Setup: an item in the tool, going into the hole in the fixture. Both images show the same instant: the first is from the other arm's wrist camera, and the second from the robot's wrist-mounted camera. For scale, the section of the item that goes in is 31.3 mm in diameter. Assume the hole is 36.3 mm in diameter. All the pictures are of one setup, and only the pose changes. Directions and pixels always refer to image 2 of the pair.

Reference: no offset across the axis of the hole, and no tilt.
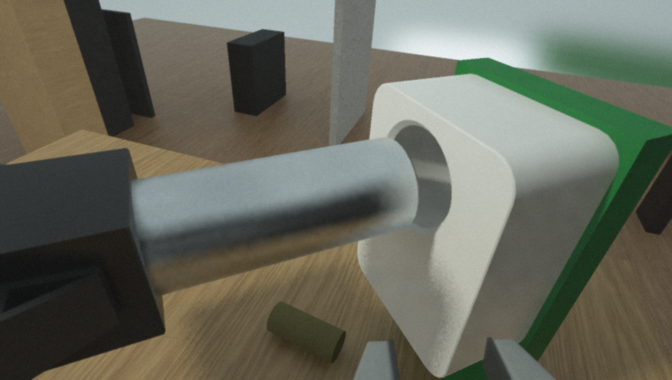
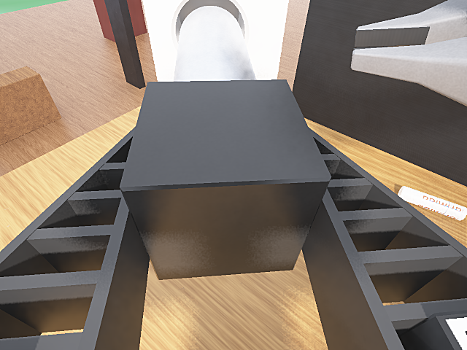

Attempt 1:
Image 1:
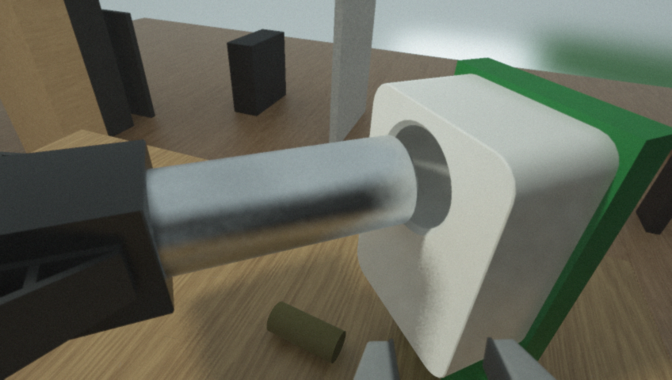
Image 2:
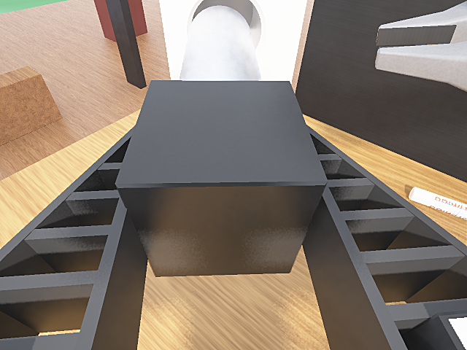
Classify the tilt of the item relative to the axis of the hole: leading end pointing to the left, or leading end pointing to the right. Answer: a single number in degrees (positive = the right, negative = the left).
3
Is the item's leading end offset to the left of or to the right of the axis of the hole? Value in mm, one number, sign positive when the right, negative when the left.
-3.9
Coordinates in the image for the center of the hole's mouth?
(226, 33)

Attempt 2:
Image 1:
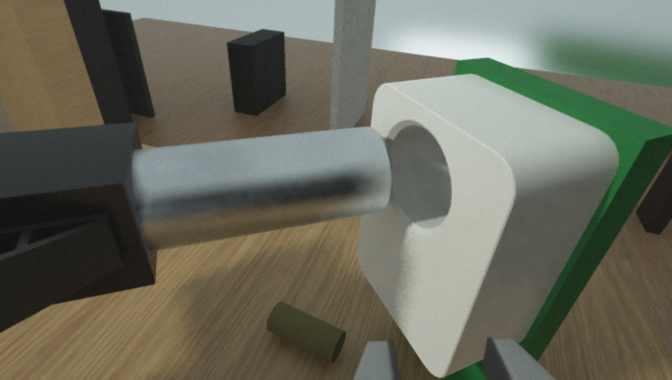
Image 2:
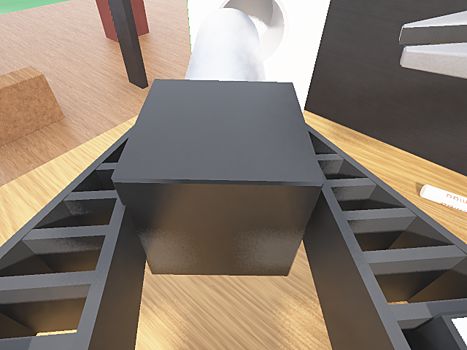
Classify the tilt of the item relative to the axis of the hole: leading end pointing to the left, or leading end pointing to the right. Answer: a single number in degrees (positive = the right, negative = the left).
5
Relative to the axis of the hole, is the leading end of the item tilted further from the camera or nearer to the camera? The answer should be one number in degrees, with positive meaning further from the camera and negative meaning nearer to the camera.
2
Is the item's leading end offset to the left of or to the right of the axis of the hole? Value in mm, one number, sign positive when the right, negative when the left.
-12.4
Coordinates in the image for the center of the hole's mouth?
(250, 33)
